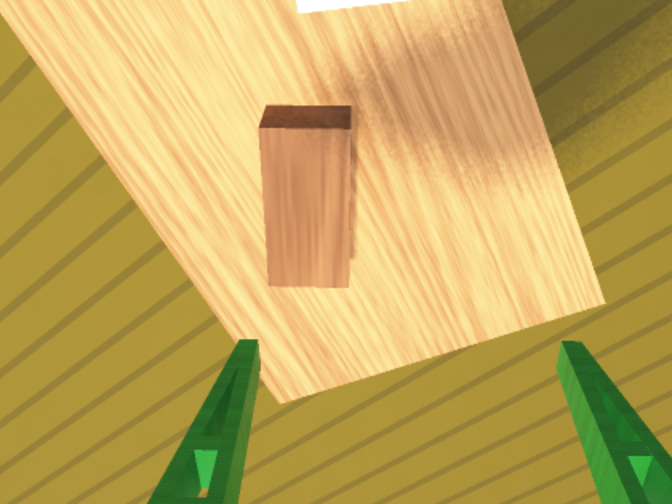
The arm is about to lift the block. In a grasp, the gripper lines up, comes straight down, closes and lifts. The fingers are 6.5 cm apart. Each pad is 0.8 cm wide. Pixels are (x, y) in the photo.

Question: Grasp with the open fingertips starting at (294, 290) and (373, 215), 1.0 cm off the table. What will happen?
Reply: It slips out as the fingers close.
